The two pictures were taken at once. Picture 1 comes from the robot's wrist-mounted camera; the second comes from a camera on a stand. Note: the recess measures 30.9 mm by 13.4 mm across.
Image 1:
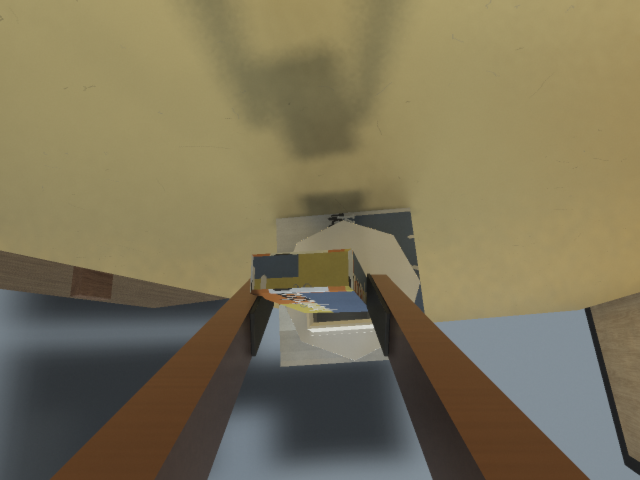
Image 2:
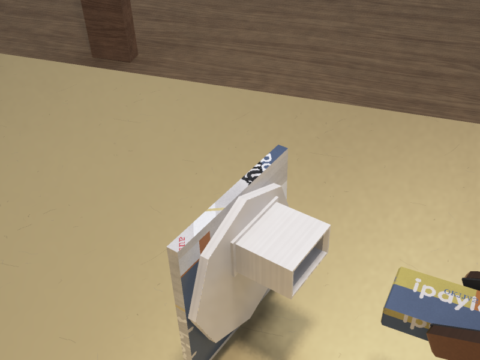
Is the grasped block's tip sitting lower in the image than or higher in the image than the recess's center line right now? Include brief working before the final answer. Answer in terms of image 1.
Leading end at (337, 299), recess at (341, 307)
Gap along the axis ≈ 40.7 mm
Pushed straight in, it lands at (339, 310)
Its miss has a component of 2.5 px toward the bottom of the picture
Scale that way ≈ 1.87 px/mm
Offset = 2.5 / 1.87 = 1.3 mm
Answer: lower
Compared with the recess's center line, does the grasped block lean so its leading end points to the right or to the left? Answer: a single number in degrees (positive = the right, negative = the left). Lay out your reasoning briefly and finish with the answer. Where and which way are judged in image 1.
Leading end at (337, 299)
50 mm back along its center line: (309, 278)
If it were straight, that would be at (334, 275)
The difference has a component of 25.1 px to the left
At about 3.35 px/mm, that's 25.1 / 3.35 = 7.5 mm
Its rear end leans asin(7.5 / 50) = 9° that way, so its leading end points to the right
Answer: 9
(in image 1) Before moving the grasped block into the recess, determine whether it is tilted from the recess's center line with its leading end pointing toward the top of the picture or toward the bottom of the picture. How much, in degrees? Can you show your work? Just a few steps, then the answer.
Leading end at (337, 299)
50 mm back along its center line: (309, 278)
If it were straight, that would be at (334, 275)
The difference has a component of 2.2 px toward the bottom of the picture
At about 3.29 px/mm, that's 2.2 / 3.29 = 0.7 mm
Its rear end leans asin(0.7 / 50) = 1° that way, so its leading end points toward the top of the picture
Answer: up, 1 degree
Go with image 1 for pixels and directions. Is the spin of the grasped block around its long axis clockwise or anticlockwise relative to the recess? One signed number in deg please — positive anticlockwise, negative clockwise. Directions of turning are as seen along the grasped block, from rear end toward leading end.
-4
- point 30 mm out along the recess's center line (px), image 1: (340, 299)
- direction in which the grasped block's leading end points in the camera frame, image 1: [0.22, 0.25, 0.94]
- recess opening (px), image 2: (311, 261)
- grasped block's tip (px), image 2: (389, 294)
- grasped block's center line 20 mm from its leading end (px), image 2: (434, 308)
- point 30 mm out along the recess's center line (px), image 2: (367, 287)
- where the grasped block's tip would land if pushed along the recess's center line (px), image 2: (312, 258)
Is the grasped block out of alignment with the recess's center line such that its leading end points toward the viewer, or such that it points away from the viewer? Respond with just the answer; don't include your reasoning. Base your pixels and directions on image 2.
toward
